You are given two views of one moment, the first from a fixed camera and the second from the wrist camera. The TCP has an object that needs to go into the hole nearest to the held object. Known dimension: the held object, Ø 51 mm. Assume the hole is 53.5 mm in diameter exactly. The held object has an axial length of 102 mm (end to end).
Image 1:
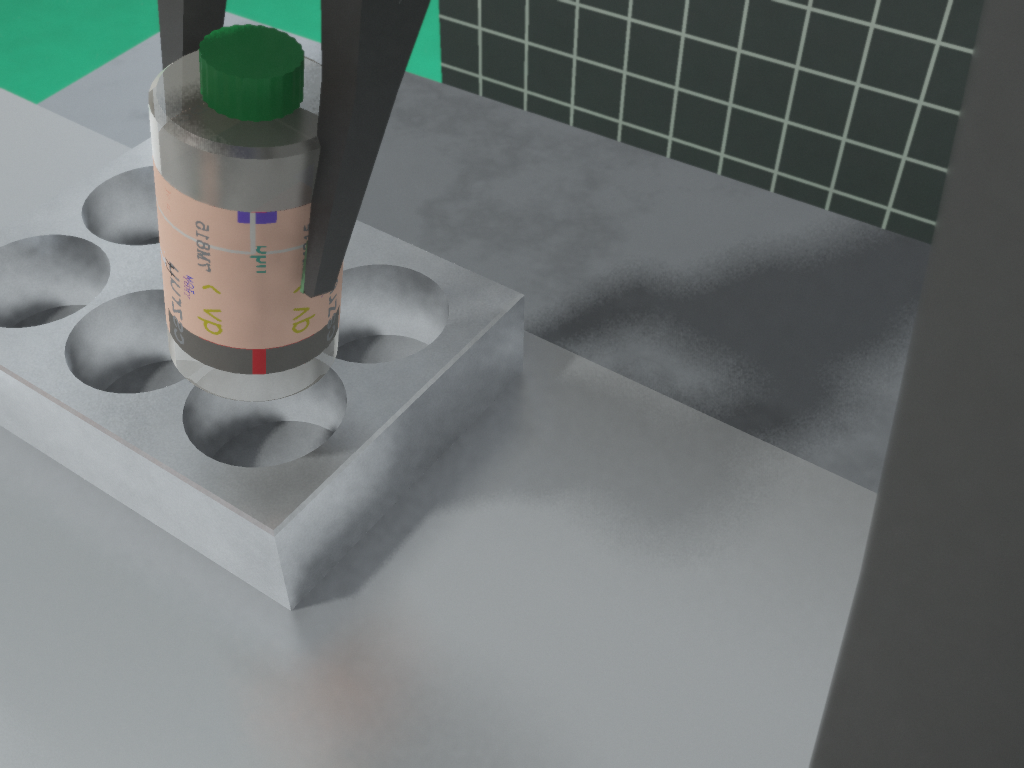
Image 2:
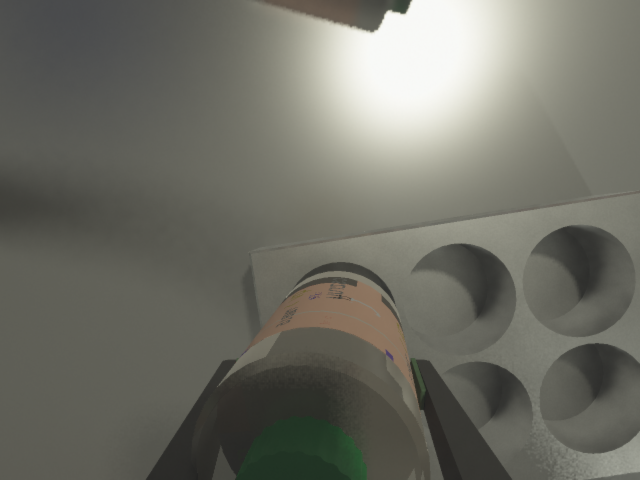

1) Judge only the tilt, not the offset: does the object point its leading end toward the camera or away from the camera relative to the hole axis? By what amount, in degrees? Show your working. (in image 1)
Leading end at (254, 345)
50 mm back along its center line: (253, 218)
If it were straight, that would be at (227, 214)
The difference has a component of 6.1 px toward the camera
At about 2.13 px/mm, that's 6.1 / 2.13 = 2.9 mm
Its back end leans asin(2.9 / 50) = 3° that way, so its leading end points away from the camera
Answer: 3 degrees away

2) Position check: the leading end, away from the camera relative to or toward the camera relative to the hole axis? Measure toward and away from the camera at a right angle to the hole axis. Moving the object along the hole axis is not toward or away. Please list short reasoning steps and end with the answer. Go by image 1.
Image 1: leading end at (254, 345), hole at (265, 405)
Image 2: leading end at (338, 331), hole at (340, 318)
Let g be the gap along the axis, d the offset away from image 1's camera, and s the offset to the right in image 1
s ≈ 0.5 mm
In image 1 it looks 19.0 mm out along the axis: 0.71 g + 0.71 d = 19.0
In image 2 it looks -2.1 mm across the axis (right is positive): 0.73 d - 0.68 s = -2.1
Solving: g = 29.2 mm, d = -2.4 mm
Answer: Toward

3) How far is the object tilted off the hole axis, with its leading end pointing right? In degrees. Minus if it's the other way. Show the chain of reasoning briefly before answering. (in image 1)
Leading end at (254, 345)
50 mm back along its center line: (253, 218)
If it were straight, that would be at (227, 214)
The difference has a component of 24.7 px right
At about 3.66 px/mm, that's 24.7 / 3.66 = 6.7 mm
Its back end leans asin(6.7 / 50) = 8° that way, so its leading end points left
Answer: -8
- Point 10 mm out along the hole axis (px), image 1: (260, 384)
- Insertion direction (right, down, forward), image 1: [-0.01, 0.71, 0.71]
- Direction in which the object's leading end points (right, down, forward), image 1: [-0.15, 0.69, 0.71]
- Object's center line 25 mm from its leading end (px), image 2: (333, 354)
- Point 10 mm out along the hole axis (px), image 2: (342, 322)
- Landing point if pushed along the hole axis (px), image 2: (336, 316)
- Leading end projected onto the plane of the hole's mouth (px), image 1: (268, 410)

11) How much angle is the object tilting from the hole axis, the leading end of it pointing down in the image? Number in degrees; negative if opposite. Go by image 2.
-5
